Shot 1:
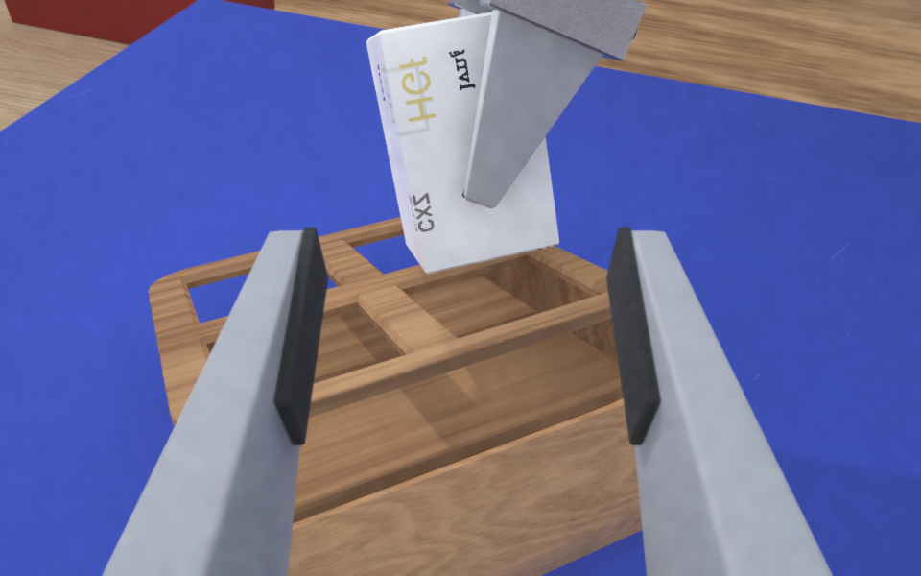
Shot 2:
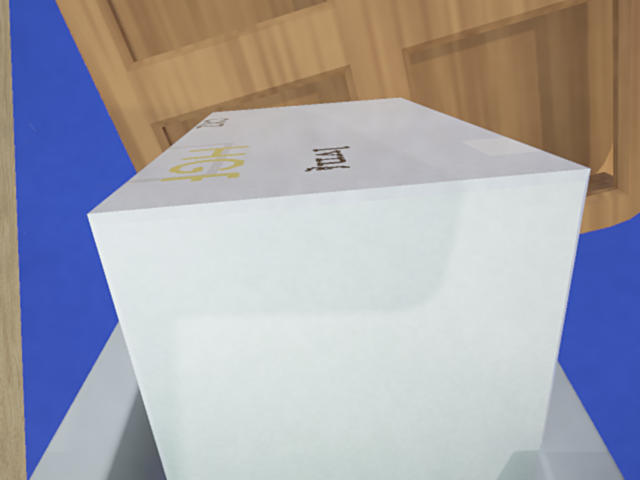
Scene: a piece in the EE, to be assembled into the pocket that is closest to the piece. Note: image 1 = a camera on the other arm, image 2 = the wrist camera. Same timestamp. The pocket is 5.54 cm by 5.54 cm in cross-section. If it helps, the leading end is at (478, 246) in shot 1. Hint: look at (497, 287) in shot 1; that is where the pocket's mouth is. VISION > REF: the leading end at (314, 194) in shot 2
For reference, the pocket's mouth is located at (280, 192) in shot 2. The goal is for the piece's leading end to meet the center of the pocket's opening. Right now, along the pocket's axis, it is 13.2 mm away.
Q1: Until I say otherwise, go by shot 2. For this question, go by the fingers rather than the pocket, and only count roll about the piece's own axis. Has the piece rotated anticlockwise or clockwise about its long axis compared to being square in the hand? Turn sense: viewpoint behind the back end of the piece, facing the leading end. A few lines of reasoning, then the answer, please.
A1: Across its leading end, its midline runs from (231, 201) to (396, 186)
Square in the fingers, that would run from (230, 196) to (396, 192)
So it's rolled about 4° anticlockwise
Final answer: anticlockwise
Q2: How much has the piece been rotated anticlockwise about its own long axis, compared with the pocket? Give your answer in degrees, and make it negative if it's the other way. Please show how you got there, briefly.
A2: Across its leading end, its midline runs from (231, 201) to (396, 186)
Matched to the pocket, that would run from (235, 217) to (394, 170)
So it's rolled about 12° clockwise
Final answer: -12
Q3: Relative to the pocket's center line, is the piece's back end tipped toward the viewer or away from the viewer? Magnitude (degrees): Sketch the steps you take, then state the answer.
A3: Leading end at (314, 194)
50 mm back along its center line: (332, 278)
If it were straight, that would be at (307, 287)
The difference has a component of 12.9 px toward the viewer
At about 5.02 px/mm, that's 12.9 / 5.02 = 2.6 mm
Its back end leans asin(2.6 / 50) = 3° that way, so its leading end points away from the viewer
Final answer: 3° toward
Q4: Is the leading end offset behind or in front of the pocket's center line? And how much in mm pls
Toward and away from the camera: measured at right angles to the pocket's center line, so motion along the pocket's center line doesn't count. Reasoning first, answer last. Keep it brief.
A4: Shot 2: leading end at (314, 194), pocket at (280, 192)
Shot 1: leading end at (478, 246), pocket at (497, 287)
Let g be the gap along the axis, d the offset away from shot 2's camera, and s the offset to the right in shot 2
s ≈ 10.0 mm
In shot 2 it looks -2.3 mm out along the axis: 0.33 g + 0.94 d - 0.1 s = -2.3
In shot 1 it looks 16.1 mm out along the axis: 0.93 g - 0.02 d + 0.37 s = 16.1
Solving: g = 13.2 mm, d = -6.0 mm
Final answer: 6.0 mm in front
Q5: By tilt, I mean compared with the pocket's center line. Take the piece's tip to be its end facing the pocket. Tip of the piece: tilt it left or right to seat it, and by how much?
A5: Right by 5°
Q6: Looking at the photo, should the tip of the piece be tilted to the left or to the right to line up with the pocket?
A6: To the right.
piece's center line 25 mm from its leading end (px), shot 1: (466, 179)
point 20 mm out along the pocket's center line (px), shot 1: (491, 235)
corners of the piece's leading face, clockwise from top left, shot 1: (409, 246), (519, 222), (556, 245), (428, 274)
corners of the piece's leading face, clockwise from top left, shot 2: (217, 115), (396, 101), (396, 260), (243, 276)
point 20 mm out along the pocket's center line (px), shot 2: (272, 216)
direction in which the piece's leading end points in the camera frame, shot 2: [-0.09, -0.39, 0.92]
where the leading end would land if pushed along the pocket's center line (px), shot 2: (315, 180)
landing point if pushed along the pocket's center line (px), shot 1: (481, 278)
